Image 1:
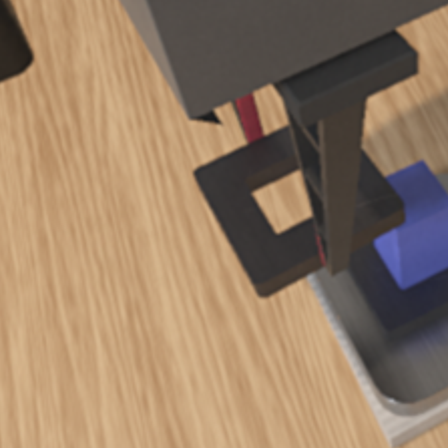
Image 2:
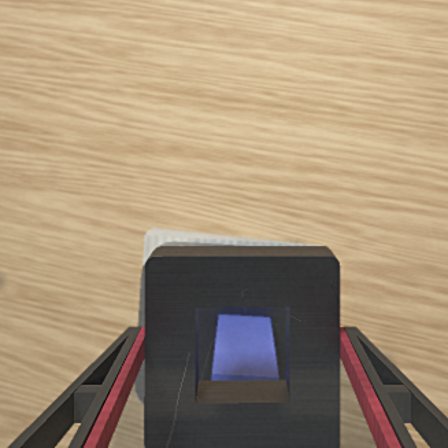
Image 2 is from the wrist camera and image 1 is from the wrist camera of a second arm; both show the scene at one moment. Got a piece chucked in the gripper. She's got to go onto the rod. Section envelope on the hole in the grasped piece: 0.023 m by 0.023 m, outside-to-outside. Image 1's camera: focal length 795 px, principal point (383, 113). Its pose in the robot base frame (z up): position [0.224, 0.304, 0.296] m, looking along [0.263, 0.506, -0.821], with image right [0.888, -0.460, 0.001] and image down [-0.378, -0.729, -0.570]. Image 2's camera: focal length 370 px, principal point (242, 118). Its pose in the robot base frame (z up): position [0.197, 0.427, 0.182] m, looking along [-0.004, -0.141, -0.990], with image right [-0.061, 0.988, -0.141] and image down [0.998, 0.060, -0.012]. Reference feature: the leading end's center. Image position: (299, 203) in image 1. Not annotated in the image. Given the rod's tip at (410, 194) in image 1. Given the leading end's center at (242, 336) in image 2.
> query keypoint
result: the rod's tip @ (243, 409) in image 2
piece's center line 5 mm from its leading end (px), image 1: (297, 193)
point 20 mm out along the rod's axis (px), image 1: (407, 156)
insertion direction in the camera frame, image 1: [0.07, 0.67, 0.74]
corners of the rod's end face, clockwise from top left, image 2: (212, 373), (278, 377), (274, 444), (207, 440)
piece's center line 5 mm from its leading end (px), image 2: (242, 347)
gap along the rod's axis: 24.6 mm
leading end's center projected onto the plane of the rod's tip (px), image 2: (242, 292)
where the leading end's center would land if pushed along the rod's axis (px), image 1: (310, 248)
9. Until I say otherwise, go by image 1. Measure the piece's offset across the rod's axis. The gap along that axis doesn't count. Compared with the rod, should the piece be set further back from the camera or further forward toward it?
Further back
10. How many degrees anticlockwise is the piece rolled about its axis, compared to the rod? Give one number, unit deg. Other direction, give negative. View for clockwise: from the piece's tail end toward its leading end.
3
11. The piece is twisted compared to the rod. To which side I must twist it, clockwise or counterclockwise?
Clockwise
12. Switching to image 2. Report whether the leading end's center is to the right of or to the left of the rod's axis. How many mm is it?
left, 0.2 mm
